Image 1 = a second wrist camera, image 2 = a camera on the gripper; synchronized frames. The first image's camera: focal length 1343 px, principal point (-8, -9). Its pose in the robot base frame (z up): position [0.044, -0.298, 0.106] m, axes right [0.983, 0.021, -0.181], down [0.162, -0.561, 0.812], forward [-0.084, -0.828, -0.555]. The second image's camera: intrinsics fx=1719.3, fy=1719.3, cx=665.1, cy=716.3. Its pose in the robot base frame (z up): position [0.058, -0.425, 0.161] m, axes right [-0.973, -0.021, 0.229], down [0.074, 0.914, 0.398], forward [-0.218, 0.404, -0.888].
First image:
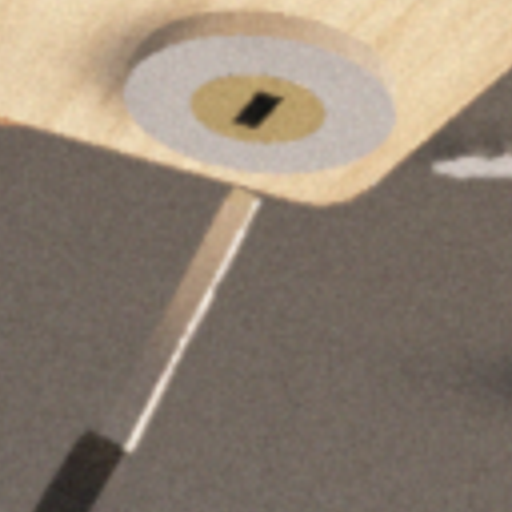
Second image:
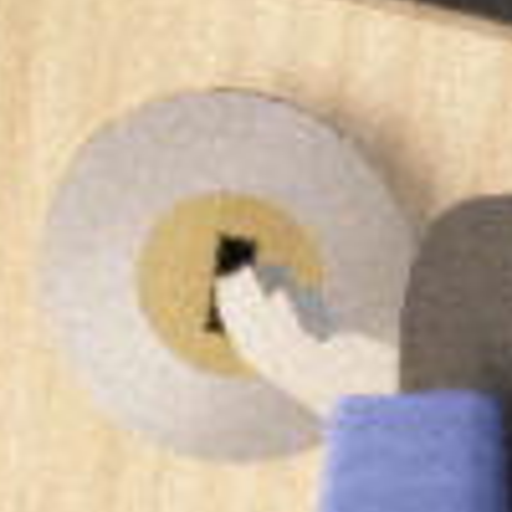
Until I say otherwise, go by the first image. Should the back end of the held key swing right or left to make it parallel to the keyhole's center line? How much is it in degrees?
19° right

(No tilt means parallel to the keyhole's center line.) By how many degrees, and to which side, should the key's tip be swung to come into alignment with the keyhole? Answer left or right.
19 degrees, left

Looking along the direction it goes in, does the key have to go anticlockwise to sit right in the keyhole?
No

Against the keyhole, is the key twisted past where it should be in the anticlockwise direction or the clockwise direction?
anticlockwise

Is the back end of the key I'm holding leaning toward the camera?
Yes.
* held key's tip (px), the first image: (245, 197)
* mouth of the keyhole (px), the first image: (257, 110)
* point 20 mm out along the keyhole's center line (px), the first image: (239, 319)
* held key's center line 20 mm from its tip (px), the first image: (145, 386)
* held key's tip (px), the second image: (235, 292)
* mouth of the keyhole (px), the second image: (232, 286)
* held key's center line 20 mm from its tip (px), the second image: (372, 379)
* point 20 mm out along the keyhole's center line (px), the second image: (234, 349)
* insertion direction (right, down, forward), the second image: [-0.23, -0.40, 0.89]
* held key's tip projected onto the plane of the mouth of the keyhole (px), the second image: (234, 270)
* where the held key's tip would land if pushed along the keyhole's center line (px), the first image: (252, 115)

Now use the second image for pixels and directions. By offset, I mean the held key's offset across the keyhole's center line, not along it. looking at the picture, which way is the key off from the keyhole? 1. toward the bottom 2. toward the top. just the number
2

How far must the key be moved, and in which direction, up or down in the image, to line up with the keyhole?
1.0 mm down
